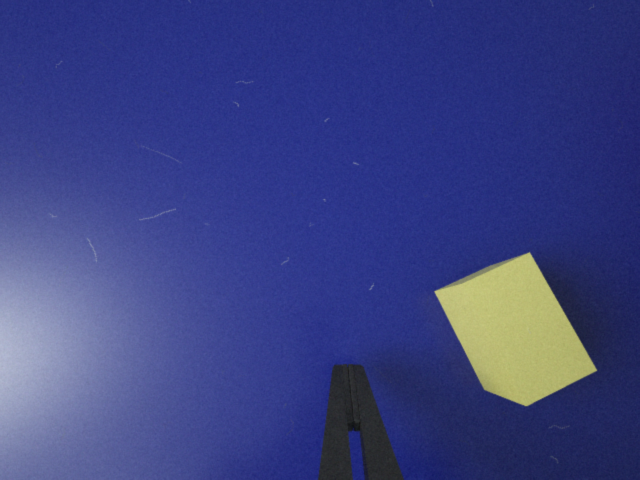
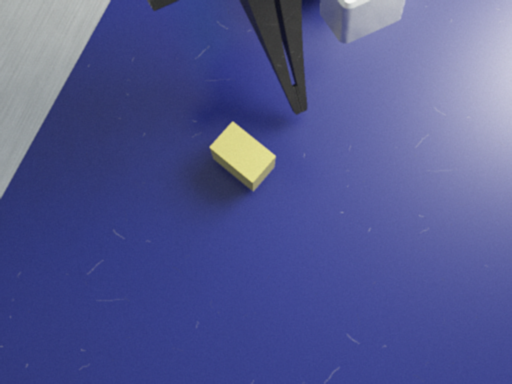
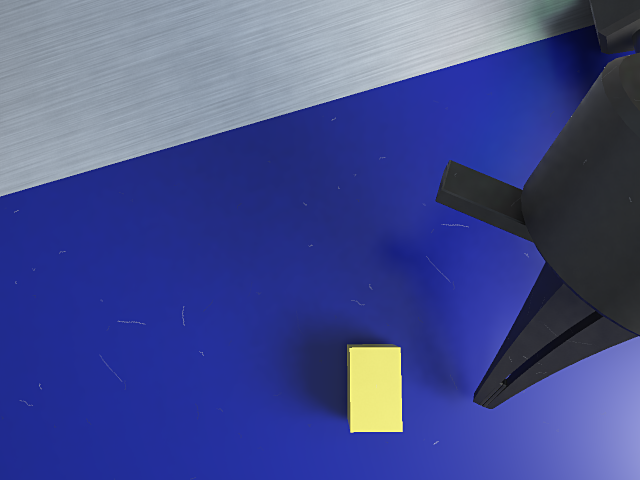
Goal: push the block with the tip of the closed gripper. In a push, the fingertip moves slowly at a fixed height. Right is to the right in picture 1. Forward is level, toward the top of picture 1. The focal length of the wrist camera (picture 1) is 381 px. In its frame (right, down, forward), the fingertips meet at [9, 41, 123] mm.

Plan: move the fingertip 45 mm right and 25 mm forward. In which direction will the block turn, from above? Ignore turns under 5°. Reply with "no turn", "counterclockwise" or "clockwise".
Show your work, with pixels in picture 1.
The push goes from [347, 368] to [479, 289].
In picture 1, it goes mostly right.
The center of mass is at [505, 325]. Projected to the push's height, it's at [500, 325].
The push's line passes above the center of mass.
Pushing right, above the center of mass, turns it clockwise.
Answer: clockwise
